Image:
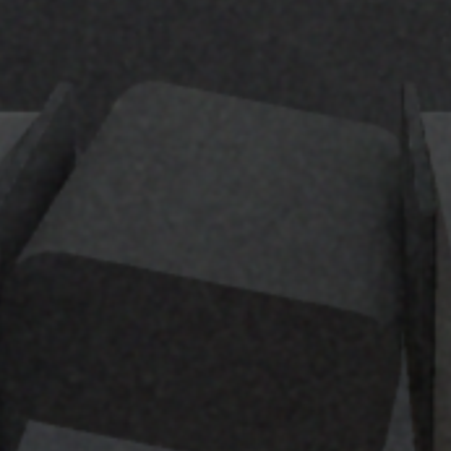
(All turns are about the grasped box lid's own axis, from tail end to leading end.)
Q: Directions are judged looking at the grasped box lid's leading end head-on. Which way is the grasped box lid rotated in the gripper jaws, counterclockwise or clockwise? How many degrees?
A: Counterclockwise, 11 deg
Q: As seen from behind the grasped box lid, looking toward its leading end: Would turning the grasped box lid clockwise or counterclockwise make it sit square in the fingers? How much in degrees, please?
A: Counterclockwise, 11 deg
